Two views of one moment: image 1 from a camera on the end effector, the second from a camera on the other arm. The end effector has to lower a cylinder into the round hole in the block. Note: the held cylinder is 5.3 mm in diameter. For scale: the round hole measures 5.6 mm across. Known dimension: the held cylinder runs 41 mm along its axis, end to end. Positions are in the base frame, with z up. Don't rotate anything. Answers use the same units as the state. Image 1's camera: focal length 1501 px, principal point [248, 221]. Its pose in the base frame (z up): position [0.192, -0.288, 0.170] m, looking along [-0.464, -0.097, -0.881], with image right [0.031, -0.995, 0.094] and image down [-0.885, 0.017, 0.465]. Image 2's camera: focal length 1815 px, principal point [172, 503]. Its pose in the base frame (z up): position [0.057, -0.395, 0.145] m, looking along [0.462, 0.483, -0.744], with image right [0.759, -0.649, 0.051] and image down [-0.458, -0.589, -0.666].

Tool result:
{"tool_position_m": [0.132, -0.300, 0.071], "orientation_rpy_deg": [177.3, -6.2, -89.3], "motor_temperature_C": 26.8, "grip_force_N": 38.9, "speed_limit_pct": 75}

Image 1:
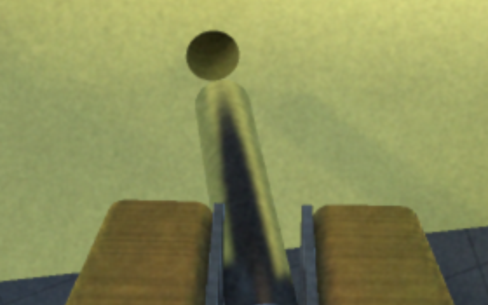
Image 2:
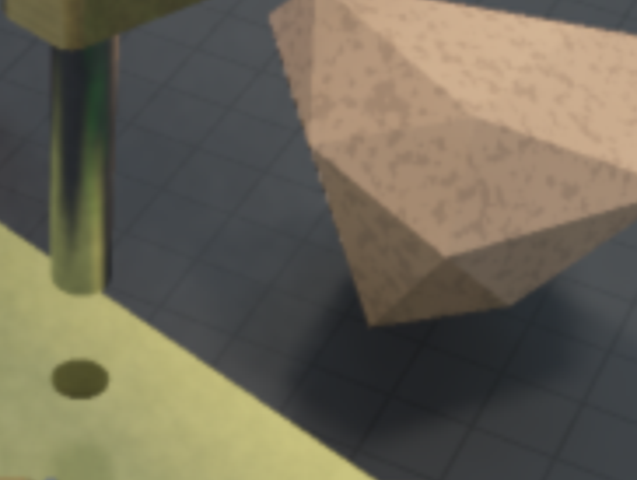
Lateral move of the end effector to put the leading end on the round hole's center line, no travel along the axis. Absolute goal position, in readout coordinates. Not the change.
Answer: [0.132, -0.300, 0.071]
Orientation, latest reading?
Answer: [177.3, -6.2, -89.3]
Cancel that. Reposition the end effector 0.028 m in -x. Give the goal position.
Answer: [0.104, -0.300, 0.071]
